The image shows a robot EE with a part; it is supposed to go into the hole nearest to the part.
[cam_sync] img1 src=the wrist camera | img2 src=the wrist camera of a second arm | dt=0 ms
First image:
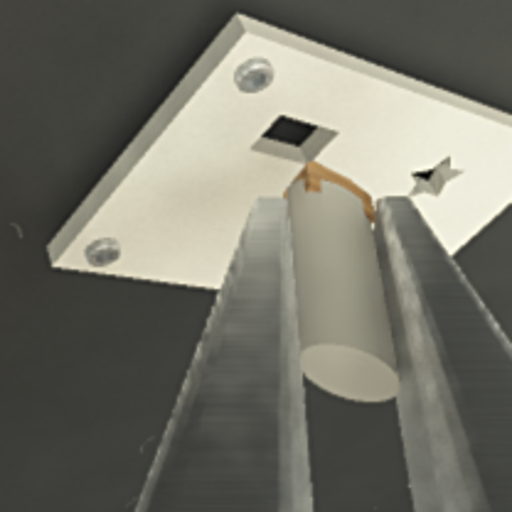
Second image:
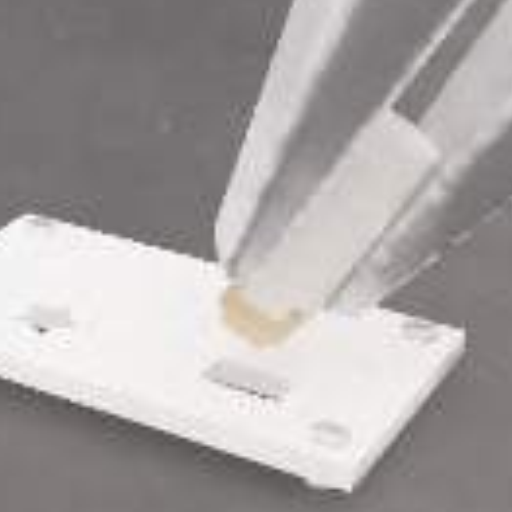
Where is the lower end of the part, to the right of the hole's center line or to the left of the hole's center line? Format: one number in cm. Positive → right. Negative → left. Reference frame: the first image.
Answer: 0.15

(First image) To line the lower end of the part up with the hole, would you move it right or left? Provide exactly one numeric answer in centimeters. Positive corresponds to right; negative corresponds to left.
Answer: -0.15

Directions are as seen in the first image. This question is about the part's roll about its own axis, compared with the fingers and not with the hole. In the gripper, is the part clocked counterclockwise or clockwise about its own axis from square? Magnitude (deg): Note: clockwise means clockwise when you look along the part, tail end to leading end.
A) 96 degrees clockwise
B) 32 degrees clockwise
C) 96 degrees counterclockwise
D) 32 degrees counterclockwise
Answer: B

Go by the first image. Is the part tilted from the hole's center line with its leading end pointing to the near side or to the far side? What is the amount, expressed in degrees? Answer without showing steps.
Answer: far side, 22 degrees

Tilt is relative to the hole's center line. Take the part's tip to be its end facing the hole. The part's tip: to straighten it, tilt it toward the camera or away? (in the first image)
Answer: Toward, by 22°.

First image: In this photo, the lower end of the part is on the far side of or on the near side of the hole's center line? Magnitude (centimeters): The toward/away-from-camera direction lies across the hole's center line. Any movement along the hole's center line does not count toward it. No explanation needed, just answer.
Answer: far side, 0.06 cm

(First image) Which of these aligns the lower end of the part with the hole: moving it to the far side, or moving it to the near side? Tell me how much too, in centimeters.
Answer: near side, 0.06 cm

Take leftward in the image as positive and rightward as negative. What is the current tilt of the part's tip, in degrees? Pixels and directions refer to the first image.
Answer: -11°
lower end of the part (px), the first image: (325, 178)
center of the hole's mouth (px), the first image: (294, 140)
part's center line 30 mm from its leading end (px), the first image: (343, 323)
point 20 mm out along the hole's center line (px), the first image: (347, 246)
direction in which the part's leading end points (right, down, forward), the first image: [-0.02, -0.56, 0.83]
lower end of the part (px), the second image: (243, 330)
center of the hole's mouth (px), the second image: (247, 379)
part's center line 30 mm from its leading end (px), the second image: (359, 175)
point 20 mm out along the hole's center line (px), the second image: (267, 254)
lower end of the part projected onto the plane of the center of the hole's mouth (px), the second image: (236, 379)
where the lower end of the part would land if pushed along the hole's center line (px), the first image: (304, 138)

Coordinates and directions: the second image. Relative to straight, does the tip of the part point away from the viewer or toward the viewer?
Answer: away

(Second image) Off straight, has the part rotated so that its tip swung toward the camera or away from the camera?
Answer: Away from the camera
